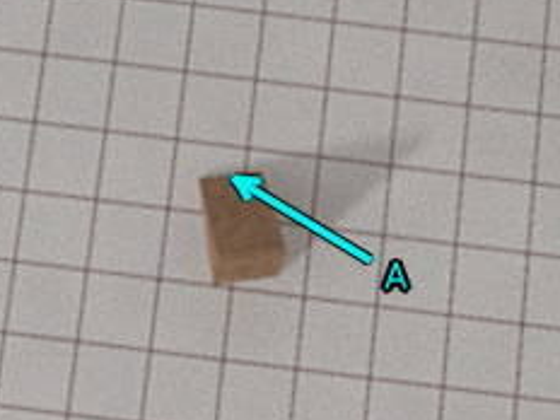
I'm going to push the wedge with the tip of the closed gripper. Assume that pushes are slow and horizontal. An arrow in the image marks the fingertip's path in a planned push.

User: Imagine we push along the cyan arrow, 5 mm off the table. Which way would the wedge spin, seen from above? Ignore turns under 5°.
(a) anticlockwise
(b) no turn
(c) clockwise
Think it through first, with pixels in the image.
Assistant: The push goes from [368, 259] to [236, 179].
In the image, it goes mostly left.
The center of mass is at [242, 234]. Projected to the push's height, it's at [240, 240].
The push's line passes above the center of mass.
Pushing left, above the center of mass, turns it counterclockwise.
Answer: a
